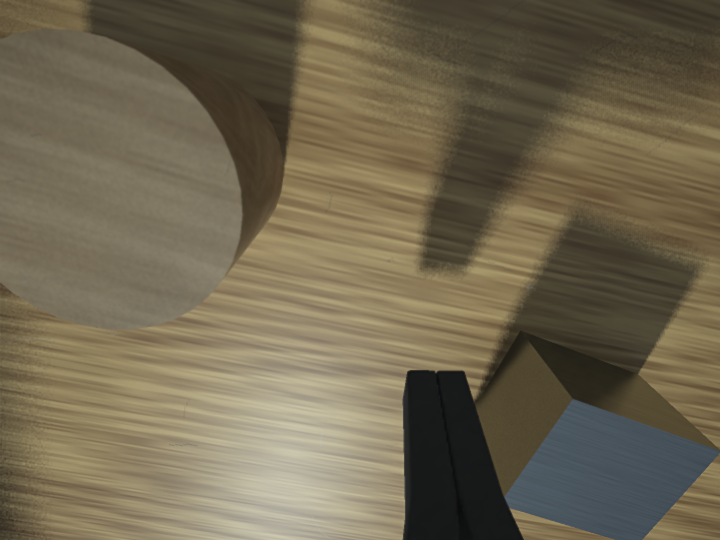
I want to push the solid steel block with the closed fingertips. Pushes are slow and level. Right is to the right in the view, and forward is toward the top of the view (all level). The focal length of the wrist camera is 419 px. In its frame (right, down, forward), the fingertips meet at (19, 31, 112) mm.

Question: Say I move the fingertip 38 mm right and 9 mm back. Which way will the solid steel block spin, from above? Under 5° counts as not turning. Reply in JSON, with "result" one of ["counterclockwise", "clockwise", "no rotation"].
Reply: {"result": "clockwise"}

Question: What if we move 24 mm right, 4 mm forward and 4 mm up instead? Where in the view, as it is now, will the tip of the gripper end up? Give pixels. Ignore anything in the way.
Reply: (530, 383)

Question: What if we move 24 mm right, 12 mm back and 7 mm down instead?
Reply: (508, 404)

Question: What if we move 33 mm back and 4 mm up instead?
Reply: (428, 490)
